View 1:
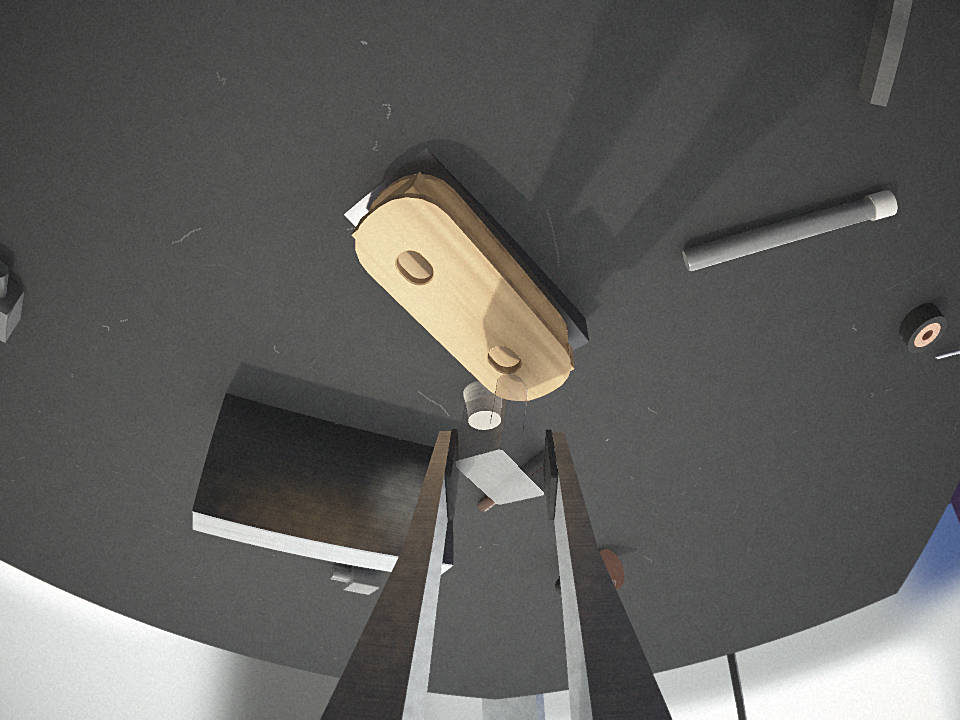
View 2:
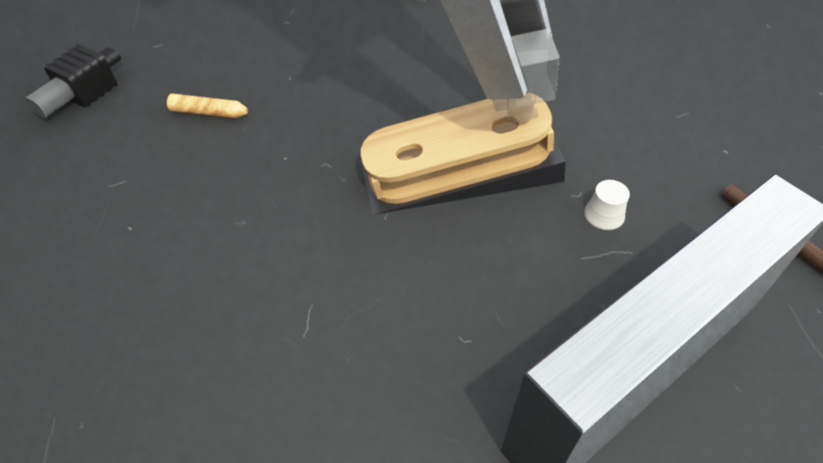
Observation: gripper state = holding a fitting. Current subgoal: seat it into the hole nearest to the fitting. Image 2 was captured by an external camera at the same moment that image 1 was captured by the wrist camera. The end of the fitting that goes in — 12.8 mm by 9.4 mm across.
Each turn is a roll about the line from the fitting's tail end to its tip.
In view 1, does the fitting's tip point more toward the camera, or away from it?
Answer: Away

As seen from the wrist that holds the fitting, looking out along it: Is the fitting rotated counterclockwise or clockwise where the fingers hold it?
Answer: Counterclockwise

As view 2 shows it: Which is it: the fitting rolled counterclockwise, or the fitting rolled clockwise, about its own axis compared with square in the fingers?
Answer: Counterclockwise
